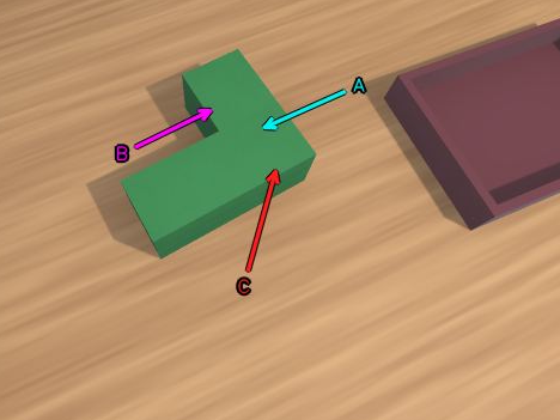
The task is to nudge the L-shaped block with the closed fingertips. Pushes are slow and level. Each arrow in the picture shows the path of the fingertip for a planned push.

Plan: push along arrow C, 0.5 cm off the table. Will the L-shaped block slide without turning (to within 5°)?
No
